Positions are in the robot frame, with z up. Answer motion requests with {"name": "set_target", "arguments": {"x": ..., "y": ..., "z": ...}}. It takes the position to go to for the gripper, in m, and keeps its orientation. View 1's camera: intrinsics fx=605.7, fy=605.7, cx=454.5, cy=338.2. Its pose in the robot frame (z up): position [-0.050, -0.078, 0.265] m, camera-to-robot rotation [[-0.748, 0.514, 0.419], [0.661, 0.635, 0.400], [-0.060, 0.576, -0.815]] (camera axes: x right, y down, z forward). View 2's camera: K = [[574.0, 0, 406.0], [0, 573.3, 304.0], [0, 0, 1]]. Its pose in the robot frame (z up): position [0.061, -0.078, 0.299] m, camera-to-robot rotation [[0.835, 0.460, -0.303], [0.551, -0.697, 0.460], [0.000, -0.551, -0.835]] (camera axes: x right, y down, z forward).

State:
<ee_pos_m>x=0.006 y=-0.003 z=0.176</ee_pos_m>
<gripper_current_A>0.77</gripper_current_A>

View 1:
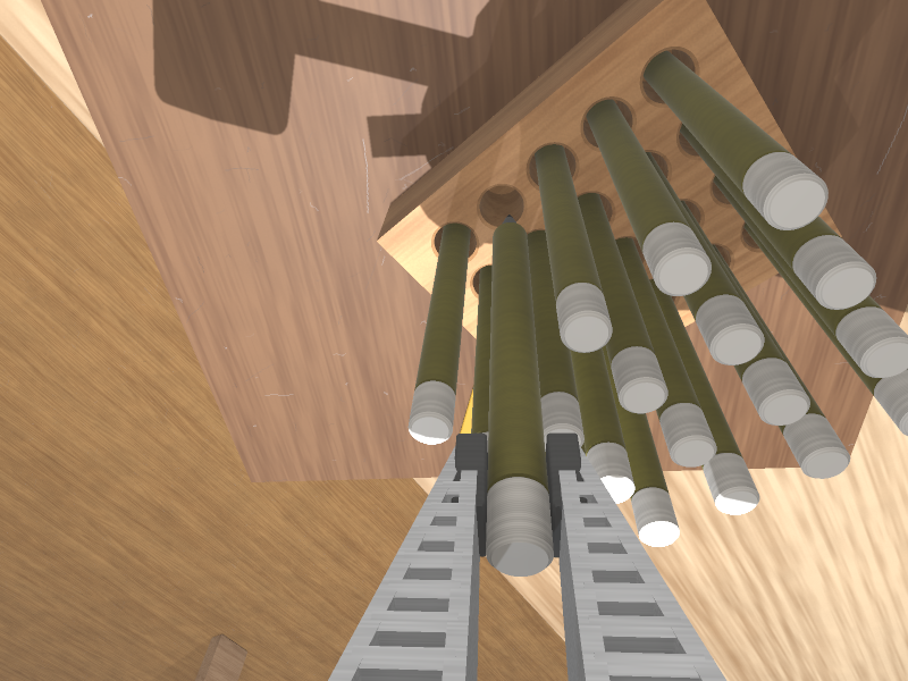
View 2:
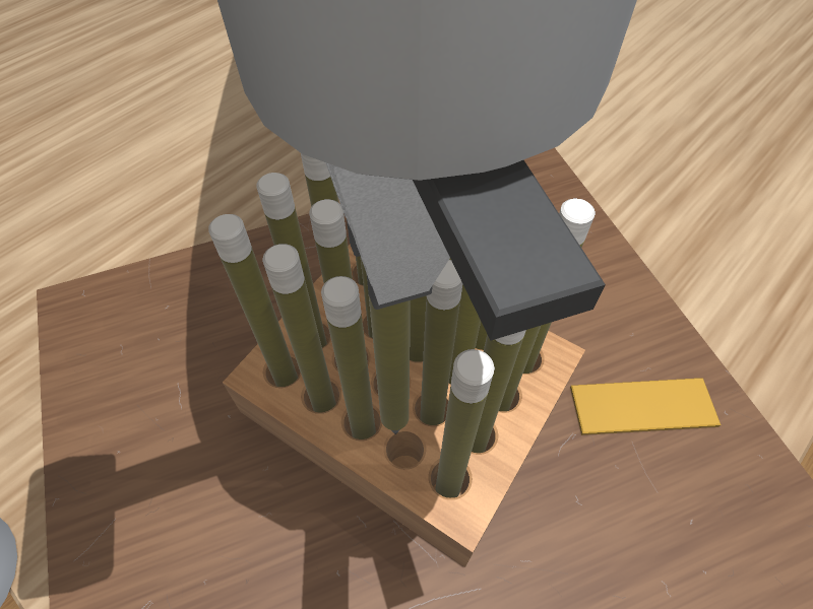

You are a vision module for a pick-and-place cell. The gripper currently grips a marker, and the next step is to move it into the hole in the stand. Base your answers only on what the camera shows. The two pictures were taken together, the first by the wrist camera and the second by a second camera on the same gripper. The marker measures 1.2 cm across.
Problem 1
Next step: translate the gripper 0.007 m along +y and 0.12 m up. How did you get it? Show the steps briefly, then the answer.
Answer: Now at x=0.006 y=-0.003 z=0.176
Move by x=0.000 y=0.007 z=0.120
x: 0.006 + 0.000 = 0.006
y: -0.003 + 0.007 = 0.004
z: 0.176 + 0.120 = 0.296
Final answer: {"name": "set_target", "arguments": {"x": 0.006, "y": 0.004, "z": 0.296}}
